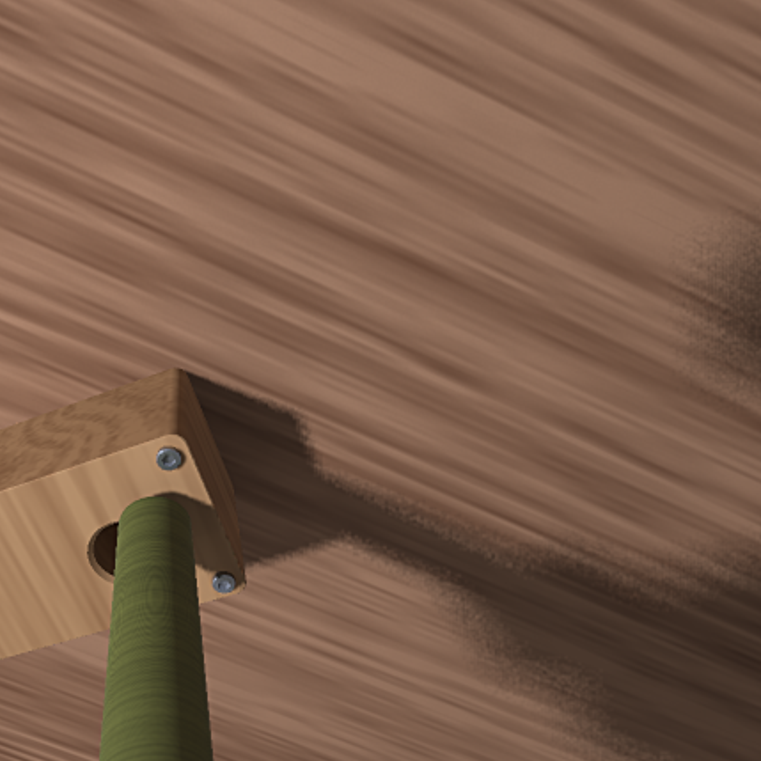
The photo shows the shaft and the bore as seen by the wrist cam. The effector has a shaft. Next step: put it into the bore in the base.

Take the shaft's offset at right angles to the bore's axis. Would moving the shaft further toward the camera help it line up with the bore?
No

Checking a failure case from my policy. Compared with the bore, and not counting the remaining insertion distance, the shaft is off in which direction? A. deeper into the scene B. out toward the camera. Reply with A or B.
B

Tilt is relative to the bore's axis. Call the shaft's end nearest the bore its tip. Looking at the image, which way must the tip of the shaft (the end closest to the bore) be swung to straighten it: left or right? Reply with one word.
right

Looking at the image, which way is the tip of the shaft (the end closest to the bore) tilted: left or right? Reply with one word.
left

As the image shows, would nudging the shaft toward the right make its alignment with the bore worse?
Yes

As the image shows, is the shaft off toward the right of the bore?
Yes

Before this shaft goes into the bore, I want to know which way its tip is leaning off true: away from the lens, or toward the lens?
Toward the lens
